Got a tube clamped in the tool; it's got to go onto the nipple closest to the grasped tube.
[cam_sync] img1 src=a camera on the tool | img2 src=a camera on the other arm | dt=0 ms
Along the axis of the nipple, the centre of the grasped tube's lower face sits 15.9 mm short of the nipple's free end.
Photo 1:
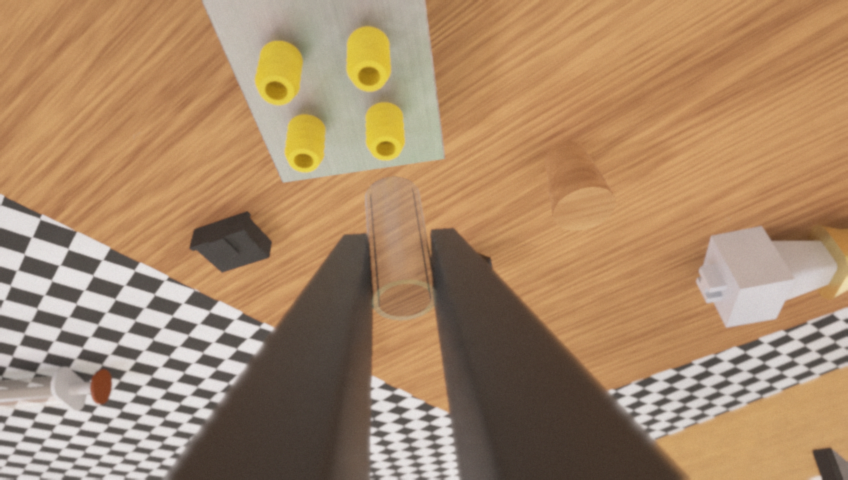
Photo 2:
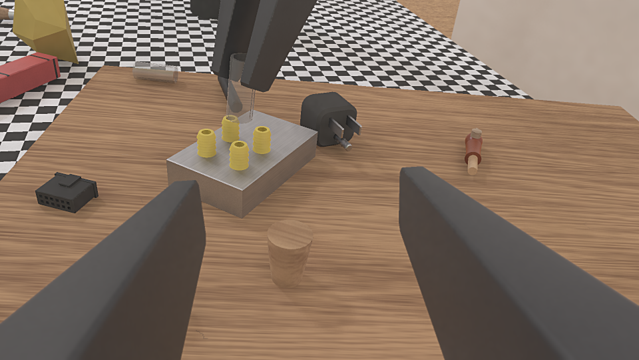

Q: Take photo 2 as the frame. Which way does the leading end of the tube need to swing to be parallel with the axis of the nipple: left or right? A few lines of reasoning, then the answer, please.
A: Leading end at (239, 117)
30 mm back along its center line: (244, 58)
If it were straight, that would be at (239, 58)
The difference has a component of 4.7 px right
At about 2.2 px/mm, that's 4.7 / 2.2 = 2.1 mm
Its rear end leans asin(2.1 / 30) = 4° that way, so its leading end points left
Answer: Right
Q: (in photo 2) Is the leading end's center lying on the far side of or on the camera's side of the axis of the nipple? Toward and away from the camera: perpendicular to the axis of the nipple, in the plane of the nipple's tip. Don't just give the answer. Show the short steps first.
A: Photo 2: leading end at (239, 117), nipple at (239, 144)
Photo 1: leading end at (392, 197), nipple at (385, 148)
Let g be the gap along the axis, d the offset away from photo 2's camera, and s the offset to the right in photo 2
s ≈ -0.2 mm
In photo 2 it looks 13.0 mm out along the axis: 0.87 g + 0.49 d = 13.0
In photo 1 it looks 11.2 mm out along the axis: 0.64 g - 0.55 d - 0.53 s = 11.2
Solving: g = 15.9 mm, d = -1.7 mm
Answer: Camera's side
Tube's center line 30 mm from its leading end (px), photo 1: (404, 298)
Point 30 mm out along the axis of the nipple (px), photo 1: (390, 239)
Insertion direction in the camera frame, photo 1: [-0.08, -0.76, 0.65]
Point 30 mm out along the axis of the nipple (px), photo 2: (239, 89)
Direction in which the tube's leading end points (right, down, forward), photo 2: [-0.17, 0.84, 0.52]
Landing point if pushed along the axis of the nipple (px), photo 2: (238, 146)
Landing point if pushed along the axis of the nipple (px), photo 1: (389, 152)
